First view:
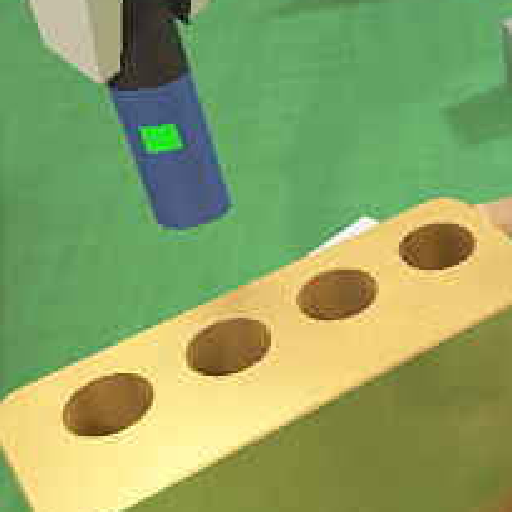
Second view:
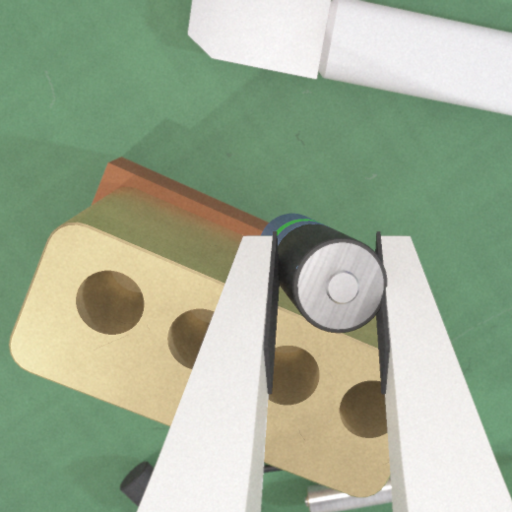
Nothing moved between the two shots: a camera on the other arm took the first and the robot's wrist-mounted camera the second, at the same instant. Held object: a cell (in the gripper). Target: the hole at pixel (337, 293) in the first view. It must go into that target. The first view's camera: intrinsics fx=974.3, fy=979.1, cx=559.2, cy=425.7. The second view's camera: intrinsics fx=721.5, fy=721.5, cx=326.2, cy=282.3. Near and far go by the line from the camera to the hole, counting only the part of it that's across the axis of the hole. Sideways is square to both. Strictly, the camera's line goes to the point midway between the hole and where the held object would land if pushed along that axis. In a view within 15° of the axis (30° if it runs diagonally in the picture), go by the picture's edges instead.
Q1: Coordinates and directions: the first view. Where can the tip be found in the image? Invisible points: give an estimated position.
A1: x=194, y=213
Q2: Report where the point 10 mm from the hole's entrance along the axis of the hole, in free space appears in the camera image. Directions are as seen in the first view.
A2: x=325, y=250
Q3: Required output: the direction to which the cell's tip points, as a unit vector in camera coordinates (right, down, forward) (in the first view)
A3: [0.08, 0.78, 0.62]
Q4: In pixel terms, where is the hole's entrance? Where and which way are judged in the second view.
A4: x=287, y=375
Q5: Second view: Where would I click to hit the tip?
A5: x=291, y=246
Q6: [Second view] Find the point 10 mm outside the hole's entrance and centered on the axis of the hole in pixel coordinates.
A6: x=288, y=392
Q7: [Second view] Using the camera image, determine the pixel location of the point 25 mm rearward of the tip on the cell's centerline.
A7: x=312, y=262
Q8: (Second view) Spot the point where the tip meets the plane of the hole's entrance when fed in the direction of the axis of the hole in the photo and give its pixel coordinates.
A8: x=291, y=238
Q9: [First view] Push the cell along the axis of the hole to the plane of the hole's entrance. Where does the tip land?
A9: x=207, y=246
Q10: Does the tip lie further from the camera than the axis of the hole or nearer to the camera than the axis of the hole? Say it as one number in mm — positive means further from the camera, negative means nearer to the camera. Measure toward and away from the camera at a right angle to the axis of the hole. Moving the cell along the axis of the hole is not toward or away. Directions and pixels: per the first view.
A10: 26.0
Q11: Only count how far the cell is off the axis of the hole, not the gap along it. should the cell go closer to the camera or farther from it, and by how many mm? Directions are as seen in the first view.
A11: closer to the camera, 26.0 mm
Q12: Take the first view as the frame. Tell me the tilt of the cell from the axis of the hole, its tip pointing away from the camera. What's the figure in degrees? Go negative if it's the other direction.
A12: -9
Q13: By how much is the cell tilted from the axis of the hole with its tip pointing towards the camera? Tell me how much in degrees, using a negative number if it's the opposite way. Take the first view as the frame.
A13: 9
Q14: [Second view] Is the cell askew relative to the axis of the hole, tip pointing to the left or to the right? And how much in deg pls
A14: 8° left
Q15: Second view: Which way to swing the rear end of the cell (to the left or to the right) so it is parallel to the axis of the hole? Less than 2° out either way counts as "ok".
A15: left
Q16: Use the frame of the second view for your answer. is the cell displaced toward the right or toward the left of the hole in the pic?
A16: toward the right
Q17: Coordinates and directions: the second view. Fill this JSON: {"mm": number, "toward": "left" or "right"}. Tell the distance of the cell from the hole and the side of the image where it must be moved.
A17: {"mm": 2.4, "toward": "left"}
